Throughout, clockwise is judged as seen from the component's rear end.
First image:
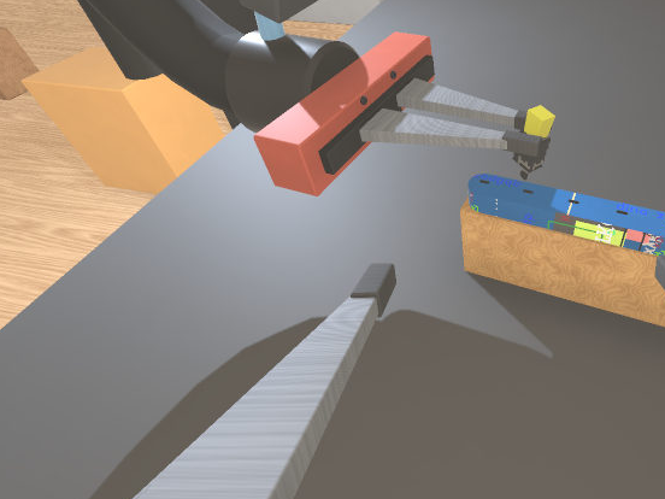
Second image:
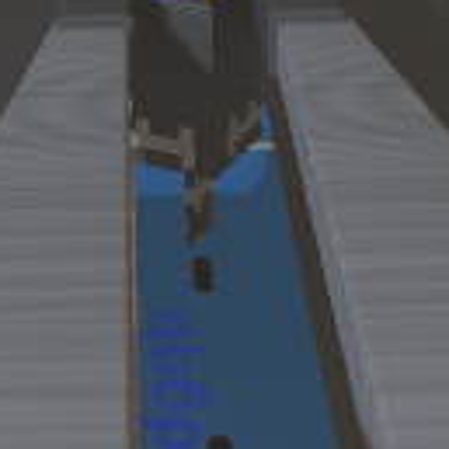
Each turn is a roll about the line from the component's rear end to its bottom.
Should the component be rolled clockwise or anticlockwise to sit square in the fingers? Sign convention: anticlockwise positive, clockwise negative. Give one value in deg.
29
